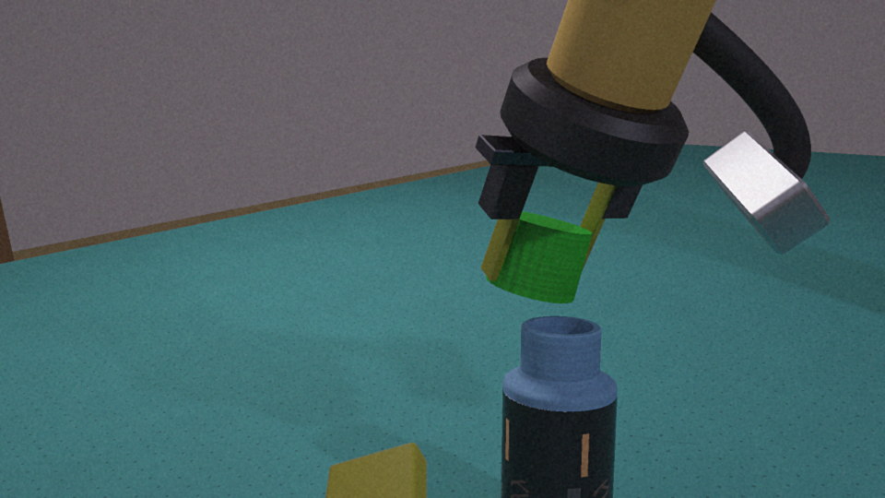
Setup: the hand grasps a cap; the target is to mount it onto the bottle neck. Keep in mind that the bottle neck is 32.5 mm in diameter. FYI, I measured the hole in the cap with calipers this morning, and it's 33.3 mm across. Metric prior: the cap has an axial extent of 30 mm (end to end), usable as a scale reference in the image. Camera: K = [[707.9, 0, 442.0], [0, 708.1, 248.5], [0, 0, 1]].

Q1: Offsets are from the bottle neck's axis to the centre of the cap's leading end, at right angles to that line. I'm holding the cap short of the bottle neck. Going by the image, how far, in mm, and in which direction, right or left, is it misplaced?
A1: 13.5 mm, left
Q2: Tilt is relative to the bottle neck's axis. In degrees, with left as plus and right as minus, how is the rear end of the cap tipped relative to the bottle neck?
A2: -13°
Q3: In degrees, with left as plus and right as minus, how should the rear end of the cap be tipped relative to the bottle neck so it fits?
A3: +13°
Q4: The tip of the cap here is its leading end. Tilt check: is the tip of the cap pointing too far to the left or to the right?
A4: left
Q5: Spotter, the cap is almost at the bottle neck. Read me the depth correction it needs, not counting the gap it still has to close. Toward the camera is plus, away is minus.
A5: +17.4 mm
